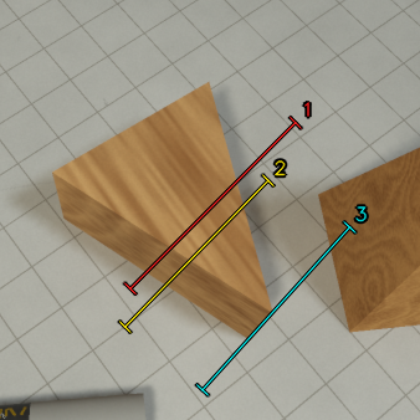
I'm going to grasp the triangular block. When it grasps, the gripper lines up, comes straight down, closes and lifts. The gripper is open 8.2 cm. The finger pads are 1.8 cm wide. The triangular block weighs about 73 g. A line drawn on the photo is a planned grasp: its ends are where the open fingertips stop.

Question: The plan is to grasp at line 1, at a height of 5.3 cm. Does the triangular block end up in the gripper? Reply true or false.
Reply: false
